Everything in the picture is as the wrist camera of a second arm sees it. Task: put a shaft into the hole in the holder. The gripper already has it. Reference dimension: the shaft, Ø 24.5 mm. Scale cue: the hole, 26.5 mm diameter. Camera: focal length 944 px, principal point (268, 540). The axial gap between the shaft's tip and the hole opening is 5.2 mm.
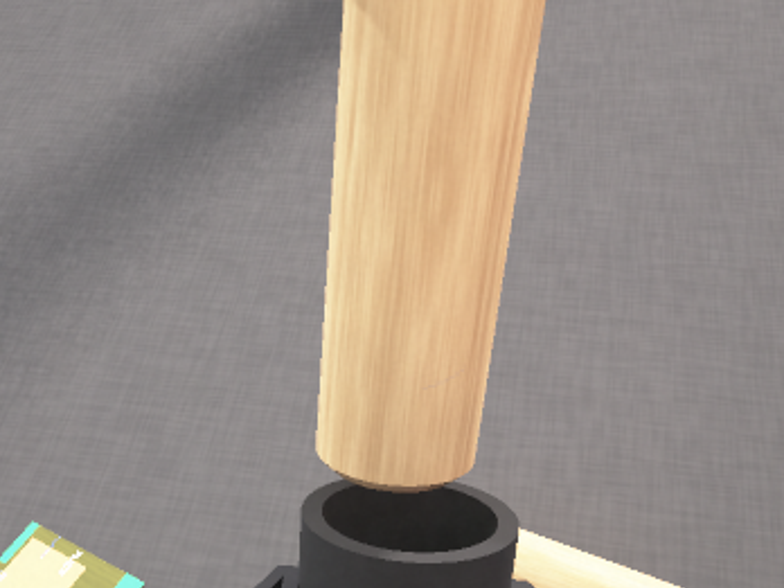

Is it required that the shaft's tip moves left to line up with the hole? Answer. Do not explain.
No
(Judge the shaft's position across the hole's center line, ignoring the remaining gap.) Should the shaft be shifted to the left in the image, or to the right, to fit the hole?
It should be shifted to the right.
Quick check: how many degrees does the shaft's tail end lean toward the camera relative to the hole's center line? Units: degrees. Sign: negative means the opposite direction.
+4
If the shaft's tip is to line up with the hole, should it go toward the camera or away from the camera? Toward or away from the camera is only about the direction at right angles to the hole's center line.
Toward
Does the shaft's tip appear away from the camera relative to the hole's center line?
Yes
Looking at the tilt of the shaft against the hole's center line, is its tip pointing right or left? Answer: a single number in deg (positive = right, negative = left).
-1
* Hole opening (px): (408, 513)
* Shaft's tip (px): (393, 462)
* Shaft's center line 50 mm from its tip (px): (431, 114)
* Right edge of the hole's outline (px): (497, 521)
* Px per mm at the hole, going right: 6.7
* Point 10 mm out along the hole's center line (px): (414, 451)
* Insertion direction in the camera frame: [-0.02, 0.90, 0.43]
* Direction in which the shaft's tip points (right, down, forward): [-0.03, 0.87, 0.50]
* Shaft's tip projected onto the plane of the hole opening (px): (390, 493)
